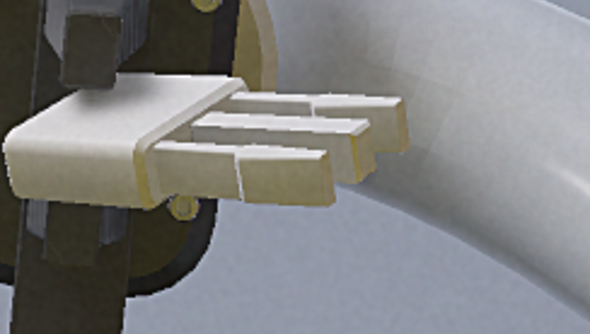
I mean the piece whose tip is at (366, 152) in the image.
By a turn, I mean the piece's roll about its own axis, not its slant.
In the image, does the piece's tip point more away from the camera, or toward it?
Toward
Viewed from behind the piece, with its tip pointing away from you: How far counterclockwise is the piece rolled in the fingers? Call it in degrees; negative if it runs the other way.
-19.9
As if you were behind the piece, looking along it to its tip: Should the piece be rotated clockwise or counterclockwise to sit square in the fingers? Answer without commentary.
Counterclockwise
